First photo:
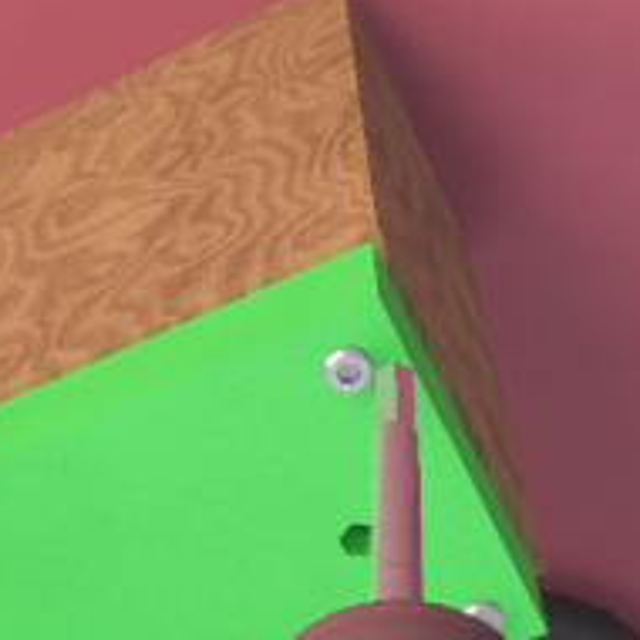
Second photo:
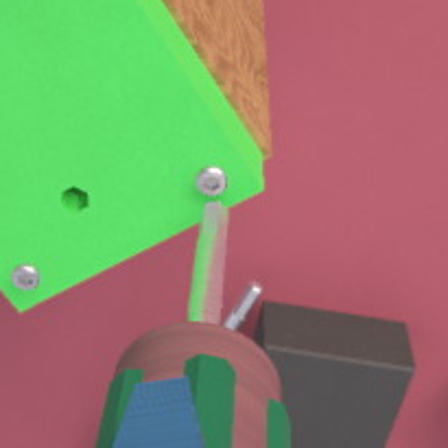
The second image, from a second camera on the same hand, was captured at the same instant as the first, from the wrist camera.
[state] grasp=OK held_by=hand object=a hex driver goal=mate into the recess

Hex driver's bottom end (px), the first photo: (395, 377)
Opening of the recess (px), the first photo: (360, 540)
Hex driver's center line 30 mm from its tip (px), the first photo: (397, 588)
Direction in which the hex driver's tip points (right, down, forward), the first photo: [0.05, -0.61, 0.79]
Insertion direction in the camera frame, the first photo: [-0.02, -0.59, 0.81]
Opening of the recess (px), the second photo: (74, 199)
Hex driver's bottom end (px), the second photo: (215, 211)
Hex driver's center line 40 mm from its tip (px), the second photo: (197, 379)
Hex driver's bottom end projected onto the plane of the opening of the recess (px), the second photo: (215, 203)
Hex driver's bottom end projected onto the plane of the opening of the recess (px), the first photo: (393, 364)
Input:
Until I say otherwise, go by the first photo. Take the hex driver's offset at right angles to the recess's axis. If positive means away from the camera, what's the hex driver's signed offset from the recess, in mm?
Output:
-20.4 mm
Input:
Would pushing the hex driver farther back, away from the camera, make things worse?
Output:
No
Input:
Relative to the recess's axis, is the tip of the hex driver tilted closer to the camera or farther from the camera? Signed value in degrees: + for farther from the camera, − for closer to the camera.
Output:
-1.1
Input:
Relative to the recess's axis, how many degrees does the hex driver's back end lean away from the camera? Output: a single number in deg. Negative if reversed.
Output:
1.1
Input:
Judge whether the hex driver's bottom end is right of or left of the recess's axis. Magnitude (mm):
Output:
Right, 5.1 mm
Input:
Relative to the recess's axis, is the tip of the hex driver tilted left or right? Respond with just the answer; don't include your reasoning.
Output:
Right
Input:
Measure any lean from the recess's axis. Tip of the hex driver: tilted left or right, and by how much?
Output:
Right by 3.9°
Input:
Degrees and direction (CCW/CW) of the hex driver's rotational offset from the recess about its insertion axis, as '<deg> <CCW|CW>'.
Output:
21.5 CW
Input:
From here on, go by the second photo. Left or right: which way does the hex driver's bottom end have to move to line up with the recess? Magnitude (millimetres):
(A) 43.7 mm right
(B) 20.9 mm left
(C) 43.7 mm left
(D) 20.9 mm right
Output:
B
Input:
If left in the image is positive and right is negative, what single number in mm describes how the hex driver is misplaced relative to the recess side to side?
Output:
-20.9 mm
